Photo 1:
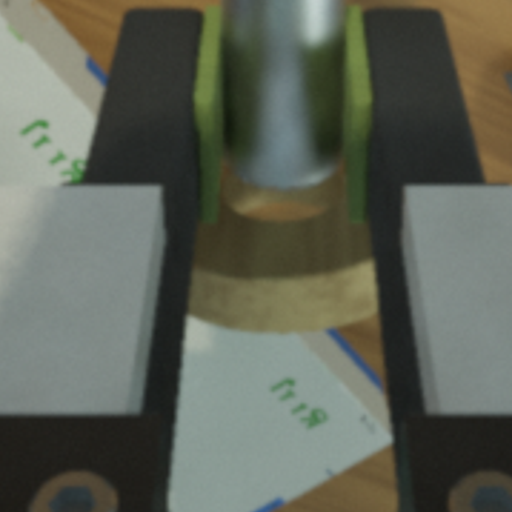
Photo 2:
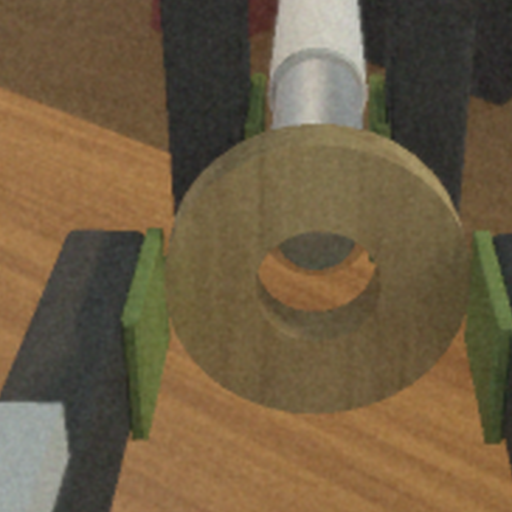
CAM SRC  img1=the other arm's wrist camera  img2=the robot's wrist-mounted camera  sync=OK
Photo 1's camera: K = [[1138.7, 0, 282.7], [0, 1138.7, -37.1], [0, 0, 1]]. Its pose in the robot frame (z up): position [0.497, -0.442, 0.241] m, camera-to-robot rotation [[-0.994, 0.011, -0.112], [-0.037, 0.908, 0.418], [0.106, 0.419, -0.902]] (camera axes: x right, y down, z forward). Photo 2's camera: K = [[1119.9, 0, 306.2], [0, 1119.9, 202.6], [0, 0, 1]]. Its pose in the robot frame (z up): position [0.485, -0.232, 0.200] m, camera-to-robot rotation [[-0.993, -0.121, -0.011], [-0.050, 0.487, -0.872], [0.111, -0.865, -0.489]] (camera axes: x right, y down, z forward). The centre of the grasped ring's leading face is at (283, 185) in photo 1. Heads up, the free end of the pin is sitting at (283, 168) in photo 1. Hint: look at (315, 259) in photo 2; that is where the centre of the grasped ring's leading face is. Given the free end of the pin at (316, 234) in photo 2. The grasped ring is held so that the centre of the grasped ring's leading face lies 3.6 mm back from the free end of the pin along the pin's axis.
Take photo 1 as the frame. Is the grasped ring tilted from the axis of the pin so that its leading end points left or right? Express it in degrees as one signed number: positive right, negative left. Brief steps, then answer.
Leading end at (283, 185)
10 mm back along its center line: (286, 252)
If it were straight, that would be at (283, 252)
The difference has a component of 3.2 px right
At about 7.7 px/mm, that's 3.2 / 7.7 = 0.4 mm
Its back end leans asin(0.4 / 10) = 2° that way, so its leading end points left
Answer: -2

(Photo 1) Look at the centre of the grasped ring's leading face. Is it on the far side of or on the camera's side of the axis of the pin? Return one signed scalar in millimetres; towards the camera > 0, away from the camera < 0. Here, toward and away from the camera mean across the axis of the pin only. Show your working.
Photo 1: leading end at (283, 185), pin at (283, 168)
Photo 2: leading end at (315, 259), pin at (316, 234)
Let g be the gap along the axis, d the offset away from photo 1's camera, and s the offset to the right in photo 1
s ≈ 0.0 mm
In photo 1 it looks 2.1 mm out along the axis: 0.86 g - 0.52 d = 2.1
In photo 2 it looks 3.3 mm out along the axis: 0.45 g + 0.89 d = 3.3
Solving: g = 3.6 mm, d = 1.9 mm
Answer: -1.9
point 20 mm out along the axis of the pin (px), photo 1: (283, 302)
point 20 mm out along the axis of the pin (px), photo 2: (315, 312)
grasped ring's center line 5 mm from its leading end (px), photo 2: (317, 278)
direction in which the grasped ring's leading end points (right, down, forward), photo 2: [-0.03, -0.43, 0.90]
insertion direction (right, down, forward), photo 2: [0.01, -0.43, 0.90]
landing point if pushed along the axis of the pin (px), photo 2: (316, 246)
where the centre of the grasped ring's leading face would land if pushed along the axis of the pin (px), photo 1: (283, 160)
